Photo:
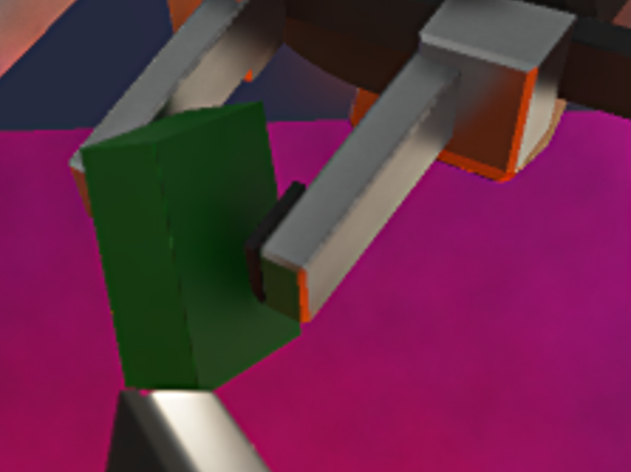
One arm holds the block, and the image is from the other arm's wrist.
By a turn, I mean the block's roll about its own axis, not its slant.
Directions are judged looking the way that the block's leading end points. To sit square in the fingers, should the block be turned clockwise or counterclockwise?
Counterclockwise
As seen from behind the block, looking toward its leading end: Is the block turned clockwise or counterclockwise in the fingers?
Clockwise
